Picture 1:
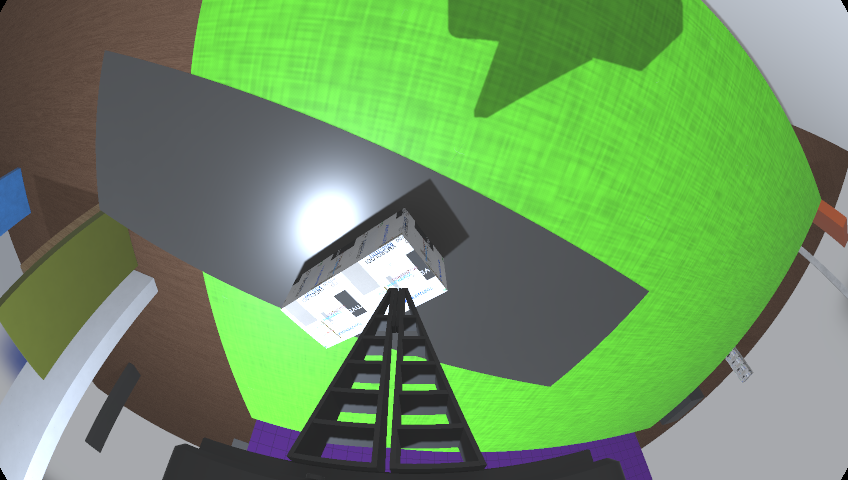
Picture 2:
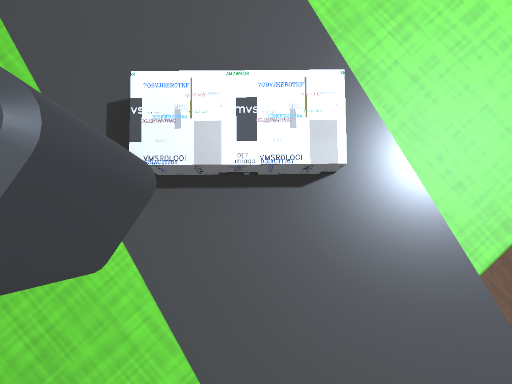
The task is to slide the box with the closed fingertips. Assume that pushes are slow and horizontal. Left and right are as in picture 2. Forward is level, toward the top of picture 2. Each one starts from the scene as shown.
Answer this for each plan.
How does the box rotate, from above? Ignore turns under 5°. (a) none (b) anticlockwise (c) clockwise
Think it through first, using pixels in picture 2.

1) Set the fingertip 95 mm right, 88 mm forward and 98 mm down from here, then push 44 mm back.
Center of mass: [239, 125]
Path: [274, 53] to [275, 115]
Looking along the push, its line passes 25 mm left of the center of mass.
Pushing on the left turns it clockwise.
Answer: c

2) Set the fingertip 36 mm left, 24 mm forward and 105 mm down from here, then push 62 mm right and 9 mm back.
Center of mass: [239, 125]
Path: [88, 146] to [177, 159]
Looking along the push, its line passes 25 mm right of the center of mass.
Pushing on the right turns it counterclockwise.
Answer: b

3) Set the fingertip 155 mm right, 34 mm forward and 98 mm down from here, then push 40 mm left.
Center of mass: [239, 125]
Path: [362, 130] to [304, 130]
Looking along the push, its line passes 1 mm left of the center of mass.
That leaves almost no lever to turn it.
Answer: a

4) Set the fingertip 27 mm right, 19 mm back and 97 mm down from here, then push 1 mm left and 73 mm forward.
Center of mass: [239, 125]
Path: [174, 208] to [175, 101]
Looking along the push, its line passes 44 mm left of the center of mass.
Pushing on the left turns it clockwise.
Answer: c

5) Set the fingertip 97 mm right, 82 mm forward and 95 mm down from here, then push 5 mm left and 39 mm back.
Center of mass: [239, 125]
Path: [277, 60] to [271, 116]
Looking along the push, its line passes 20 mm left of the center of mass.
Pushing on the left turns it clockwise.
Answer: c
